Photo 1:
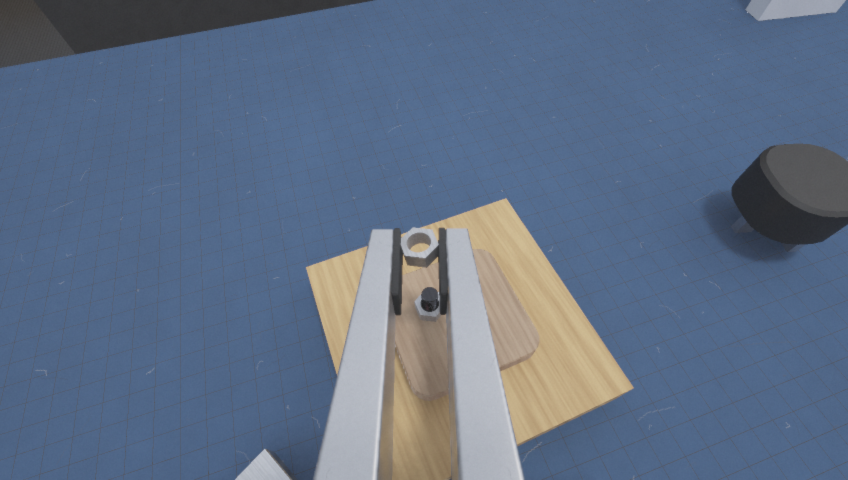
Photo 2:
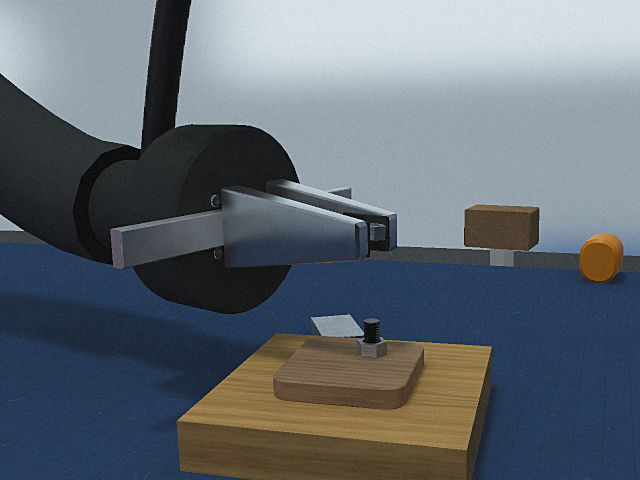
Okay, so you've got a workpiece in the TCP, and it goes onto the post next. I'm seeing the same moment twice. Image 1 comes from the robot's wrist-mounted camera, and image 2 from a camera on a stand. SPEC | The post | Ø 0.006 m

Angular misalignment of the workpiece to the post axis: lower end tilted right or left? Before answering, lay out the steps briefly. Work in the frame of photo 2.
Lower end at [370, 238]
10 mm back along its center line: [372, 211]
If it were straight, that would be at [369, 211]
The difference has a component of 2.9 px right
At about 2.8 px/mm, that's 2.9 / 2.8 = 1.0 mm
Its top leans asin(1.0 / 10) = 6° that way, so its lower end points left
Final answer: left

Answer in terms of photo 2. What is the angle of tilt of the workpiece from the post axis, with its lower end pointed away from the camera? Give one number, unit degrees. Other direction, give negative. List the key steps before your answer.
If it were straight, the workpiece would be seen about 79° from end-on
It's seen about 82° from end-on
Its top leans 82 - 79 = 3° away from the camera, so its lower end points toward the camera
Final answer: -3

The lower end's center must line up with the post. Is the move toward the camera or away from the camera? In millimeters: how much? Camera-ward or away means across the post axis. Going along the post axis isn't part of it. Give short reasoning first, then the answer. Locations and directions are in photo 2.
Photo 2: lower end at [370, 238], post at [371, 320]
Photo 1: lower end at [420, 253], post at [429, 294]
Let g be the gap along the axis, d the offset away from photo 2's camera, and s the offset to the right in photo 2
s ≈ 0.1 mm
In photo 2 it looks 29.4 mm out along the axis: 0.96 g + 0.29 d = 29.4
In photo 1 it looks -2.4 mm across the axis (right is positive): -0.81 d - 0.58 s = -2.4
Solving: g = 29.8 mm, d = 2.9 mm
Final answer: toward, 2.9 mm
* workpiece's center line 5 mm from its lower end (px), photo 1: [418, 242]
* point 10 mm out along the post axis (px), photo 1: [429, 280]
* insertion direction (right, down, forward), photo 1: [0.01, 0.55, 0.84]
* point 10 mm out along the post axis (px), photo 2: [370, 294]
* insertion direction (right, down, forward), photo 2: [0.03, 0.98, 0.20]
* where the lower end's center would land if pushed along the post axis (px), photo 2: [371, 318]
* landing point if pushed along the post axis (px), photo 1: [422, 298]

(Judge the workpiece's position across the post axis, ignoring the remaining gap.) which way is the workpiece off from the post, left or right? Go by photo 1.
left

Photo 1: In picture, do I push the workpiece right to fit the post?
Yes
